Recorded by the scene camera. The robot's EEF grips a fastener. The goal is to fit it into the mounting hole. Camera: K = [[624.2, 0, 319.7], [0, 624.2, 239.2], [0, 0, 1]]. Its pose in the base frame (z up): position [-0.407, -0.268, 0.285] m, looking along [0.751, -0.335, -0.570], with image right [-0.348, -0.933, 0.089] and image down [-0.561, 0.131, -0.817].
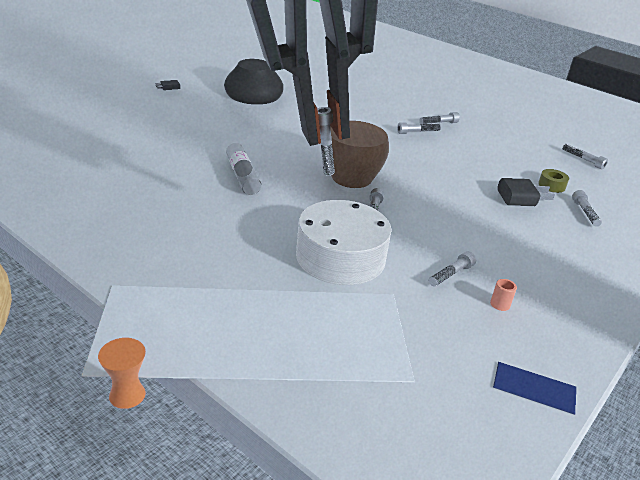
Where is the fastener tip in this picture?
[329, 172]
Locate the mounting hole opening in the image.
[325, 222]
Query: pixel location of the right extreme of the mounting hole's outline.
[331, 223]
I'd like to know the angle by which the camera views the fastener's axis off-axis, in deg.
59
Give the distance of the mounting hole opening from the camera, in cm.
46.6 cm
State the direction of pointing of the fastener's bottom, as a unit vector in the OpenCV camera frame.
[0.09, 0.80, 0.60]
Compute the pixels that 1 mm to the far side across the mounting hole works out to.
0.7
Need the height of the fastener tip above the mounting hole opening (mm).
42.4
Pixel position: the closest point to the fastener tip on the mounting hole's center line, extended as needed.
[330, 172]
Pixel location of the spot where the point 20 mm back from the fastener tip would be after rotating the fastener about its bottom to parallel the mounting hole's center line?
[332, 147]
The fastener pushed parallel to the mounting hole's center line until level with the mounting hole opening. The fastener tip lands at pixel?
[323, 222]
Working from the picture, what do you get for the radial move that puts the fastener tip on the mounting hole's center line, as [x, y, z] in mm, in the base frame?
[-0.1, -1.2, 0.0]
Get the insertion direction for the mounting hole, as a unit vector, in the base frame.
[0.00, 0.00, -1.00]
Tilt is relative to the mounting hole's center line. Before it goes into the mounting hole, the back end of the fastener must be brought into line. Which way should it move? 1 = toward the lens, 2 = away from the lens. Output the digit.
2
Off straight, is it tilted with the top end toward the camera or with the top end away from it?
Top toward
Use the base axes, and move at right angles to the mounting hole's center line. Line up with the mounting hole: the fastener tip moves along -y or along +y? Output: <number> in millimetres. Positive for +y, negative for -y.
-1.2
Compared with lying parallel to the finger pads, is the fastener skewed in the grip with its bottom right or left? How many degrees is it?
0°
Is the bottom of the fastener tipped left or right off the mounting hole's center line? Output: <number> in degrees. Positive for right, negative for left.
10
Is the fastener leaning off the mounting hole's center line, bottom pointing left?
no
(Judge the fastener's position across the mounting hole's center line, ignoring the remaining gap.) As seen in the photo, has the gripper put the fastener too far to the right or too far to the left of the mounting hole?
It has put it too far to the left.
